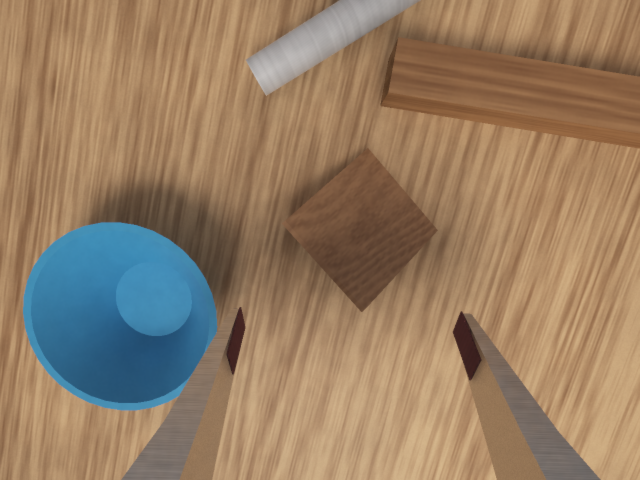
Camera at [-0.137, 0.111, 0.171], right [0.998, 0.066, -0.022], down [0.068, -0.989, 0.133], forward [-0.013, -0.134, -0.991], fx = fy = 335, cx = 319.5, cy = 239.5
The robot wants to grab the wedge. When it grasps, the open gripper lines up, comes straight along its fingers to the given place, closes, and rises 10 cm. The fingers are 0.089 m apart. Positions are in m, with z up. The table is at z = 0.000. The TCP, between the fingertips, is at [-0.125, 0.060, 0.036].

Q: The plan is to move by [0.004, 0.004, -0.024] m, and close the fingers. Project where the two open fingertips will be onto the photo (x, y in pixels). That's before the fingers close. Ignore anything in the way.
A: [264, 293] and [447, 297]

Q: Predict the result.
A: A finger catches its edge, and pushes it aside.
